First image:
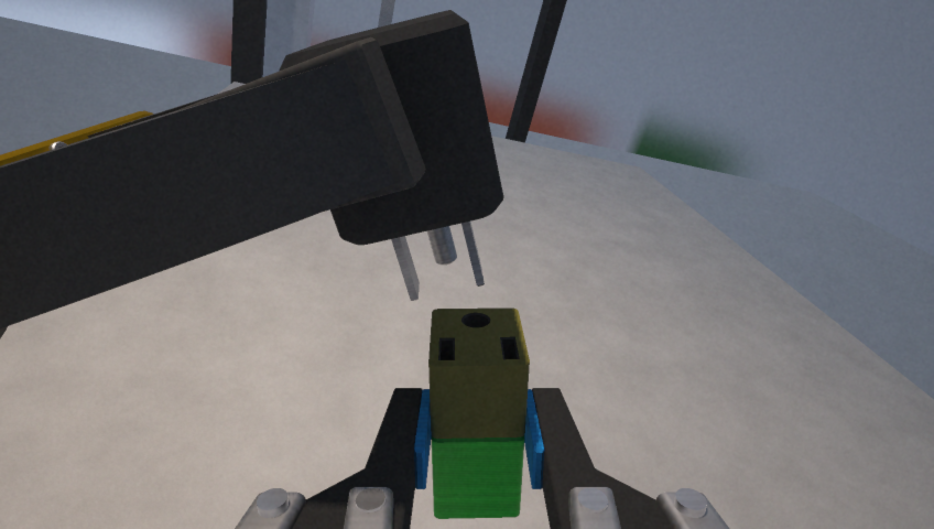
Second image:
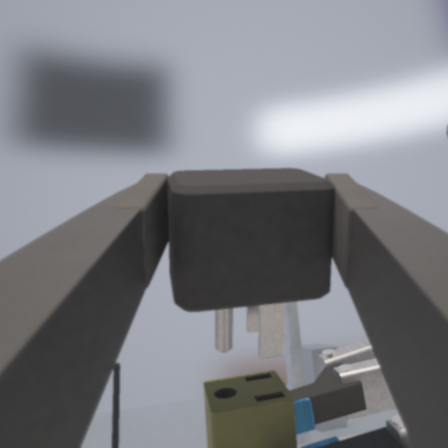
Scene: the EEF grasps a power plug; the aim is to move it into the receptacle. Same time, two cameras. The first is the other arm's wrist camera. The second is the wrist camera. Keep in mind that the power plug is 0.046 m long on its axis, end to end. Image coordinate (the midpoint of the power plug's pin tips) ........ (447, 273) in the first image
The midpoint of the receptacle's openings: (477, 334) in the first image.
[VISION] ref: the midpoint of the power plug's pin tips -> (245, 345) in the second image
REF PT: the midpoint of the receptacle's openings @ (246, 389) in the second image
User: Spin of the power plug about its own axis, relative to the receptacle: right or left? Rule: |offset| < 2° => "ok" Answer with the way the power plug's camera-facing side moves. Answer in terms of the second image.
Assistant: ok
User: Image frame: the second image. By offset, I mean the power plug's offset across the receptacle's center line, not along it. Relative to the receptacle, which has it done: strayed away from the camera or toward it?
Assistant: toward
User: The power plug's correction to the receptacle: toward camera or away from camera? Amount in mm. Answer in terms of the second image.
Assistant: Away from camera, 6 mm.
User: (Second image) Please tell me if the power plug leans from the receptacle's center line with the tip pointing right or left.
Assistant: left
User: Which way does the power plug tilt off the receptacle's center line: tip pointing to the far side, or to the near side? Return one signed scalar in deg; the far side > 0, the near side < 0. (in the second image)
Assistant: 12
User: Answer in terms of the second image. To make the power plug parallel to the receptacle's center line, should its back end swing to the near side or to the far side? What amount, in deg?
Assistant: far side, 12°
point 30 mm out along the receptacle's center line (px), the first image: (478, 198)
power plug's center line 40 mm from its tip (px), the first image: (391, 67)
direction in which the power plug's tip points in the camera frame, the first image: [0.22, 0.87, 0.45]
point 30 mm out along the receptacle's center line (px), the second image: (238, 281)
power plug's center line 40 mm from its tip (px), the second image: (247, 199)
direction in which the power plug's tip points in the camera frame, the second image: [-0.01, 0.99, 0.15]
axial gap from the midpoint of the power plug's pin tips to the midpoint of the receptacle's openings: 14 mm
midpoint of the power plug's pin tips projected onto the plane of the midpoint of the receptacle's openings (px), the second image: (249, 399)
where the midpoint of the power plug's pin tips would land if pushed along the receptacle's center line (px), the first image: (448, 333)
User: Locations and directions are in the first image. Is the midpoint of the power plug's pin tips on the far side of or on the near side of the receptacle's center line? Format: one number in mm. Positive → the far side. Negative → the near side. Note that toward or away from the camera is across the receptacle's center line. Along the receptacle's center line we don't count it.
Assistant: 0
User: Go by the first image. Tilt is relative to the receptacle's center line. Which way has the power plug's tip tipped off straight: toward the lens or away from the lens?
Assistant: Away from the lens, by 2°.
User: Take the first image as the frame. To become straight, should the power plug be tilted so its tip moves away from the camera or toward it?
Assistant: It should be tilted so its tip moves toward the camera.
